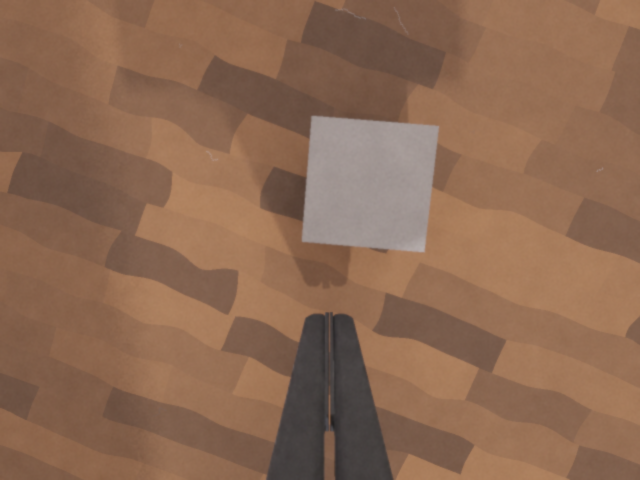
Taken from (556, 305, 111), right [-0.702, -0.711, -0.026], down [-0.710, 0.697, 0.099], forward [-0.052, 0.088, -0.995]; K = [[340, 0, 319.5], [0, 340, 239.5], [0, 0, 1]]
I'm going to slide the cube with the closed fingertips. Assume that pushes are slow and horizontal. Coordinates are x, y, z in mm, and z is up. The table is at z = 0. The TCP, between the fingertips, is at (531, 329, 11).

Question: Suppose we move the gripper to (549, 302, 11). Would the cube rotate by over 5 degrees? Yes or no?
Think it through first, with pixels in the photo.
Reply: The push goes from (329, 321) to (355, 216).
In the photo, it goes mostly up.
The center of mass is at (362, 188).
The push's line passes through the center of mass.
Pushing up, through the center of mass, slides it with almost no turn.
Answer: No
